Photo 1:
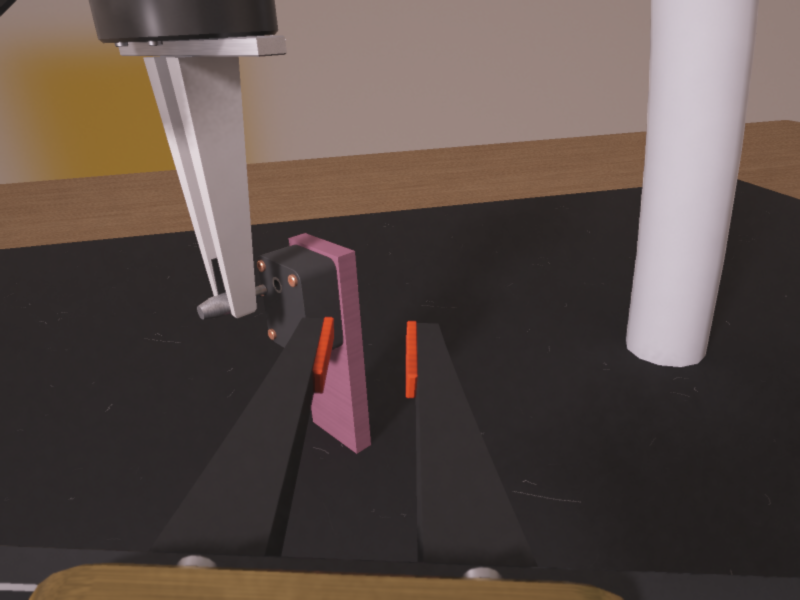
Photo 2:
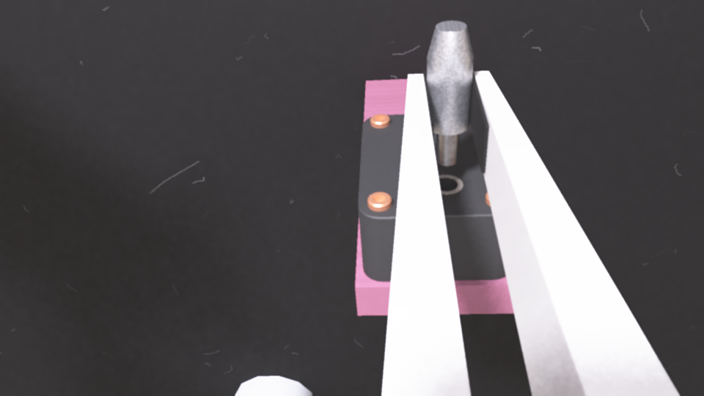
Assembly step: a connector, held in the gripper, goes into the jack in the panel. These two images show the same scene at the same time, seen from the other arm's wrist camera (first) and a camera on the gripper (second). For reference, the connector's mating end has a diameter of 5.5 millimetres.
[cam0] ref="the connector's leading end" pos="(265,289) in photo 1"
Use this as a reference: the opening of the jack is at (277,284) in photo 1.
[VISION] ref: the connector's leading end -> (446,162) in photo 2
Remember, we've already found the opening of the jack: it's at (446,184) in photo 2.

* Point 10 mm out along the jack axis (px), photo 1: (260,291)
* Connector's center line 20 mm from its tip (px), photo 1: (229,302)
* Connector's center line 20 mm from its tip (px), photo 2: (449,90)
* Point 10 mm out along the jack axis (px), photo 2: (447,151)
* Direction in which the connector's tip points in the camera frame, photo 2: [0.07, 0.80, 0.60]
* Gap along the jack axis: 0.7 cm
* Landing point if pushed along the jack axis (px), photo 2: (446,184)
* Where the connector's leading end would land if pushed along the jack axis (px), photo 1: (277,284)

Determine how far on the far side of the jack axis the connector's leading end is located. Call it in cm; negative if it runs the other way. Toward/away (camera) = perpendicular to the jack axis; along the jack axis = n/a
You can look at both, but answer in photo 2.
0.0
